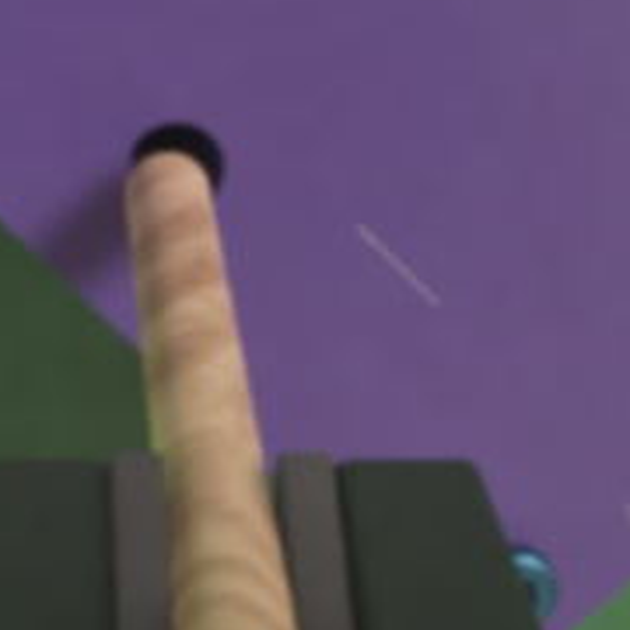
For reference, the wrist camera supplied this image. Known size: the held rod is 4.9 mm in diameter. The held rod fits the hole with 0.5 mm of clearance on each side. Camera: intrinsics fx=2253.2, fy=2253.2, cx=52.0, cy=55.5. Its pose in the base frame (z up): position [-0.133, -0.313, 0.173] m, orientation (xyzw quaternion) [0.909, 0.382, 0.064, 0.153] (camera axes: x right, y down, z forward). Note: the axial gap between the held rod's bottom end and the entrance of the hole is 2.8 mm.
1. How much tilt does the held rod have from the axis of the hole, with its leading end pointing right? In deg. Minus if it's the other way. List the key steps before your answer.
Leading end at (166,191)
30 mm back along its center line: (205,442)
If it were straight, that would be at (197,441)
The difference has a component of 7.4 px right
At about 21.6 px/mm, that's 7.4 / 21.6 = 0.3 mm
Its tail end leans asin(0.3 / 30) = 1° that way, so its leading end points left
Final answer: -1

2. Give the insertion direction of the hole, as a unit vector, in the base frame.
[0.00, 0.00, -1.00]

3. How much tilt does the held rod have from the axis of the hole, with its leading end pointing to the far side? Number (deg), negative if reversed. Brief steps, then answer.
If it were straight, the held rod would be seen about 23° from end-on
It's seen about 23° from end-on
Its tail end leans 23 - 23 = 0°
Final answer: 0

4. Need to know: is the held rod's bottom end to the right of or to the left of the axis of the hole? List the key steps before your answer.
Leading end at (166,191), hole at (175,170)
Gap along the axis ≈ 2.8 mm
Pushed straight in, it lands at (164,173)
Its miss has a component of 11.2 px left
Scale that way ≈ 16.66 px/mm
Offset = 11.2 / 16.66 = 0.7 mm
Final answer: Left

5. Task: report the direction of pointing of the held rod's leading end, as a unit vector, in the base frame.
[-0.01, -0.01, -1.00]

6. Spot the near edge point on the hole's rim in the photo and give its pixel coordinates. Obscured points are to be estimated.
(169,125)

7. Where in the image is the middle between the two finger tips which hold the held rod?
(214,531)

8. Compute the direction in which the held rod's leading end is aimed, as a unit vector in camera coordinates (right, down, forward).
[-0.01, -0.33, 0.94]

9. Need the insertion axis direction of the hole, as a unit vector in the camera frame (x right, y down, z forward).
[0.00, -0.33, 0.94]

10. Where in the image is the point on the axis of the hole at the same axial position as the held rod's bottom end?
(177,187)
